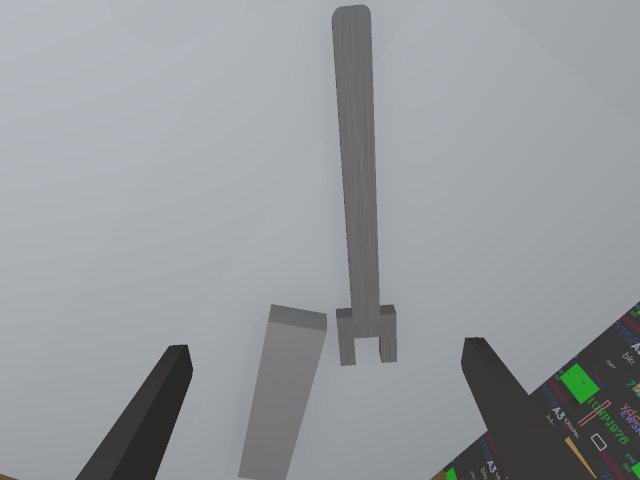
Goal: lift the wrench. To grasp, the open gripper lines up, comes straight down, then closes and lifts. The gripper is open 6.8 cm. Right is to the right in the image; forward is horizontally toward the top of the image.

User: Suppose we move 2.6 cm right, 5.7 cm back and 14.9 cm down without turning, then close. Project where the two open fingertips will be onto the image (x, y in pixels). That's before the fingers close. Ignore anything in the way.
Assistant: (310, 266) and (409, 263)

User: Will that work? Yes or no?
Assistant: Yes
